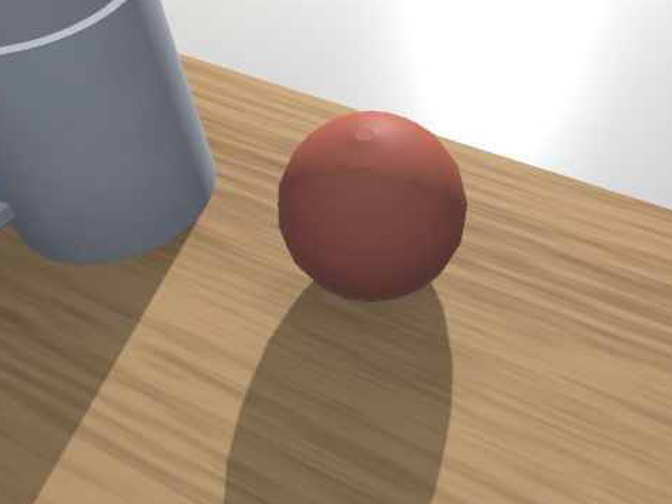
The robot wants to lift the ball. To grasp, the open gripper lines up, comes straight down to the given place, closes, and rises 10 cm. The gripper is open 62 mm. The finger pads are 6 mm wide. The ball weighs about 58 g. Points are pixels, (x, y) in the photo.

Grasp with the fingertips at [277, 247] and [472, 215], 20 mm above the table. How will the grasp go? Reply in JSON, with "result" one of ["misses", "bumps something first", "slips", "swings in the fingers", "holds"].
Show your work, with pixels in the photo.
Way in: clear.
The fingers overlap it by 37 mm from their tips.
Width at the pads: 56 mm
Once gripped, the pads press on it head-on.
Weight: about 58 g
Center of mass: [372, 208], 2 mm horizontally from the middle of where it's gripped
The pads can hold that.
Answer: {"result": "holds"}
